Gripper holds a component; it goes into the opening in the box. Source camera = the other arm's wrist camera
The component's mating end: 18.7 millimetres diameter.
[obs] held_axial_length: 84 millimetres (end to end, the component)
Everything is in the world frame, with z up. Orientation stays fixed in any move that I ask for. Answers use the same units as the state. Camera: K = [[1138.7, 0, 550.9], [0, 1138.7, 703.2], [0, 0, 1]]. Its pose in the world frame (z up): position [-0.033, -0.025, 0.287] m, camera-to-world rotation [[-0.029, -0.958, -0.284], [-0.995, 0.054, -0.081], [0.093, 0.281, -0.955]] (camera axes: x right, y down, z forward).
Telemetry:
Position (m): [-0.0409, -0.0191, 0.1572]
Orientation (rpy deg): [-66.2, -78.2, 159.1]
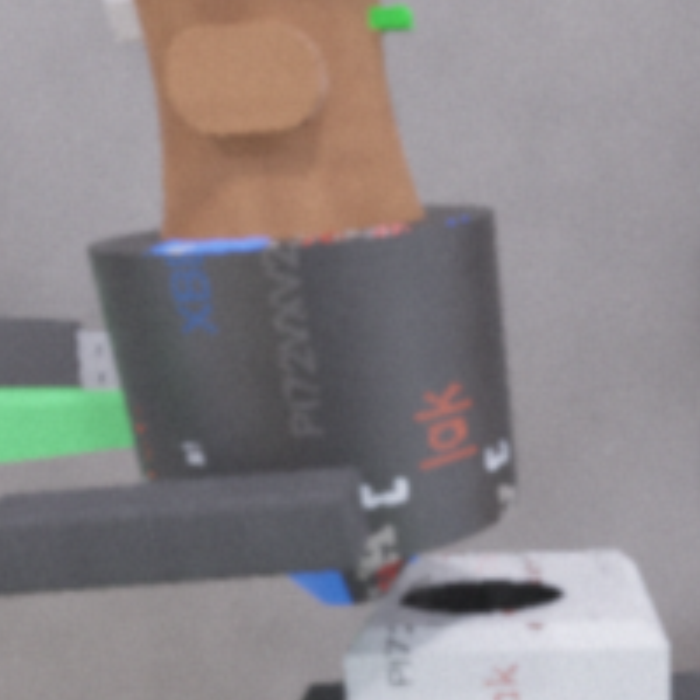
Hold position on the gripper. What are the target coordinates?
[-0.0409, -0.0191, 0.1572]
